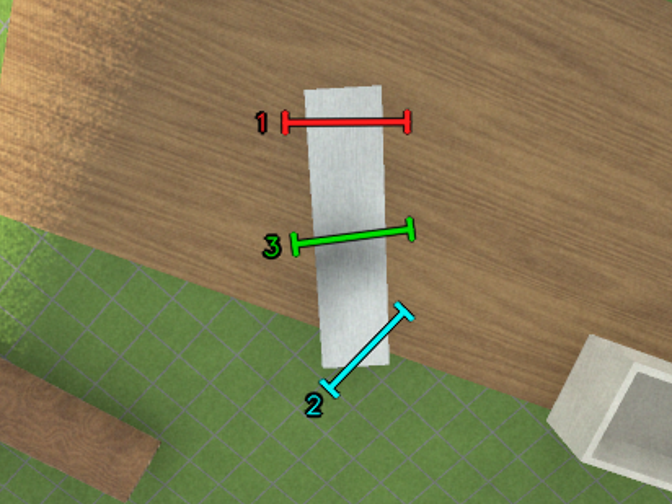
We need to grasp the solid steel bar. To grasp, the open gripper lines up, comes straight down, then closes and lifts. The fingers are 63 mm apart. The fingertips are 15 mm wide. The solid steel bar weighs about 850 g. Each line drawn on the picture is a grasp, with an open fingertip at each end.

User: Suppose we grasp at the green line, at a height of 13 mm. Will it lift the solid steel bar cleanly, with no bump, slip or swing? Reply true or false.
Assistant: true
